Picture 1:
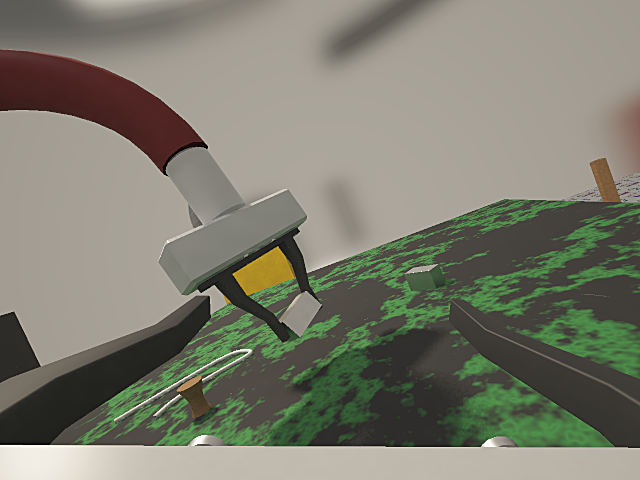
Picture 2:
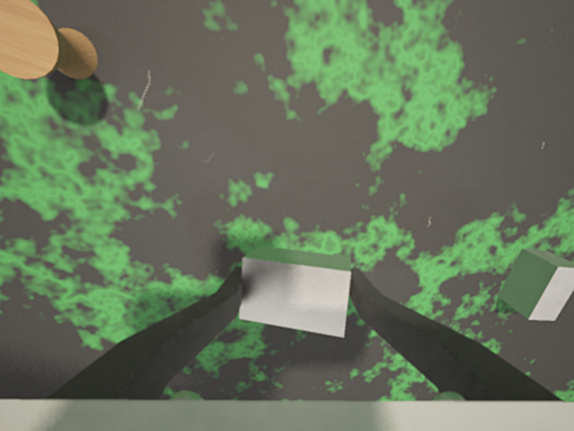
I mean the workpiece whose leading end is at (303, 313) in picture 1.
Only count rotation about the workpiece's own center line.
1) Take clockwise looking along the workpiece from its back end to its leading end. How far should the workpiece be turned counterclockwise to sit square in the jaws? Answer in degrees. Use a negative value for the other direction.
12

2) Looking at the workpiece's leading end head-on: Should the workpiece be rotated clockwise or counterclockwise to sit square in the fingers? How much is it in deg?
12° clockwise

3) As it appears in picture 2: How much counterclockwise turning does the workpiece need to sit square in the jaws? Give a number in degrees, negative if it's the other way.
12
